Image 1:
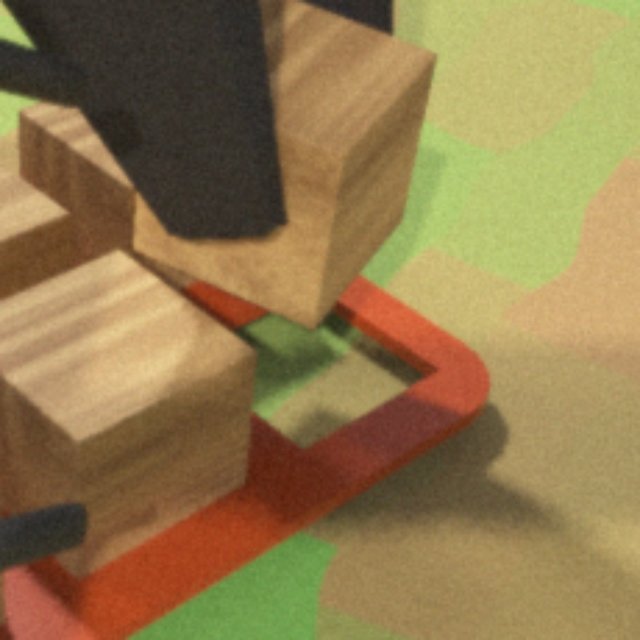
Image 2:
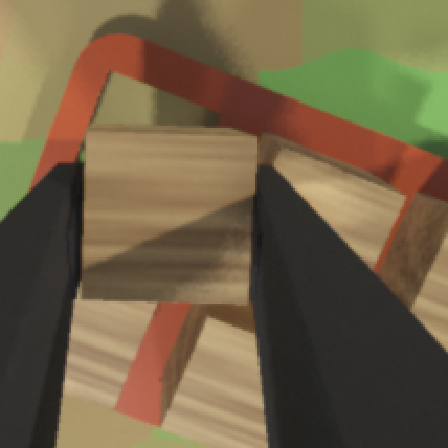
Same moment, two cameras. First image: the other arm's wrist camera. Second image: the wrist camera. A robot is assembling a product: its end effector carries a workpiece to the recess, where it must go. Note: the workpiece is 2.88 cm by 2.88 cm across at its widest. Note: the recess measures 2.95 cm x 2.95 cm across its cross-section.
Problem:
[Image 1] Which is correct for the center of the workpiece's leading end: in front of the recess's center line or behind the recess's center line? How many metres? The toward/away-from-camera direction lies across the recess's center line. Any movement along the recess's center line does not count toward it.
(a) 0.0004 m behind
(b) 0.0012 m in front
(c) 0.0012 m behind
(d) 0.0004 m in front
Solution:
b
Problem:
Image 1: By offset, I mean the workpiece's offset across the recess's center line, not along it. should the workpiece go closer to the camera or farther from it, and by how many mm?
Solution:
farther from the camera, 1.2 mm
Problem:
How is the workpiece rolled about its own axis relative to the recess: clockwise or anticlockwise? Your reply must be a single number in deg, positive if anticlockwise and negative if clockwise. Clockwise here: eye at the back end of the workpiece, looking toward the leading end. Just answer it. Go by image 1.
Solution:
+19
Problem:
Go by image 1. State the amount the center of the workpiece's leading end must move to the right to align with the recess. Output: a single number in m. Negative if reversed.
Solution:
+0.0071
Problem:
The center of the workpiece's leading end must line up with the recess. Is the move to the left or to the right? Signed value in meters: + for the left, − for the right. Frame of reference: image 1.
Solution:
-0.0071
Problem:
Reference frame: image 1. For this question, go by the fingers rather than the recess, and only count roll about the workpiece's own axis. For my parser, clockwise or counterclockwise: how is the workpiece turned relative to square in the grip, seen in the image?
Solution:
clockwise
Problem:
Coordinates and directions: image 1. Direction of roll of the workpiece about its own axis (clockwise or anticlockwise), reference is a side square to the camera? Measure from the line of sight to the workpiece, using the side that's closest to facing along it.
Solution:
clockwise
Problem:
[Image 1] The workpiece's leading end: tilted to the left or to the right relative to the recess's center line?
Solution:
left
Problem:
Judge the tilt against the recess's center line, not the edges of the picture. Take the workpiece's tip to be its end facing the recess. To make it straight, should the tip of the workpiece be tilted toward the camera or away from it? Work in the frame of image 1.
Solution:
The tip should be tilted 5° toward the camera.
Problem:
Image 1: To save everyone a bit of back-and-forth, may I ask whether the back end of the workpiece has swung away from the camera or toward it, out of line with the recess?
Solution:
Toward
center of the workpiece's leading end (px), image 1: [271, 235]
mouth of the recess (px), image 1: [305, 358]
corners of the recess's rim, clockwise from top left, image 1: [170, 347], [308, 279], [440, 369], [303, 449]
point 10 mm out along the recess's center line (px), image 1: [311, 306]
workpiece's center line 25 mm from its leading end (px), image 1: [291, 91]
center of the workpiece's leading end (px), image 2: [158, 193]
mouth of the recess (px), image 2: [144, 148]
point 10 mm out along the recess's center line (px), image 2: [142, 155]
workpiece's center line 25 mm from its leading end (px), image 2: [166, 214]
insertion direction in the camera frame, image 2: [0.02, -0.17, 0.99]
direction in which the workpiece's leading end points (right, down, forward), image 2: [-0.05, -0.10, 0.99]
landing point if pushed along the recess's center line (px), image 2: [159, 173]
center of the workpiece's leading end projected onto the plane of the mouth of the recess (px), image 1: [259, 358]
